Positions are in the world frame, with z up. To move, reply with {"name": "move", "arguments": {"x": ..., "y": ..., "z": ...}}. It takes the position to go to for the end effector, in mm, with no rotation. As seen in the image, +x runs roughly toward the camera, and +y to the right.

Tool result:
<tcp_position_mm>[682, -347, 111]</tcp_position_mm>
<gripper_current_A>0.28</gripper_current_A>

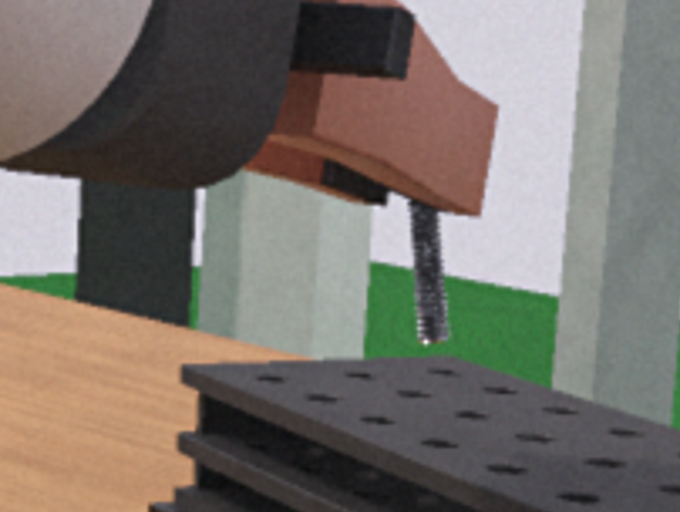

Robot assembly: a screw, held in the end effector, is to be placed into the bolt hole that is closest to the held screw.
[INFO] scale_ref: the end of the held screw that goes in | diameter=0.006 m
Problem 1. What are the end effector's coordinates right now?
[682, -347, 111]
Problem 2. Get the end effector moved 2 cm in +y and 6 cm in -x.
{"name": "move", "arguments": {"x": 622, "y": -327, "z": 111}}
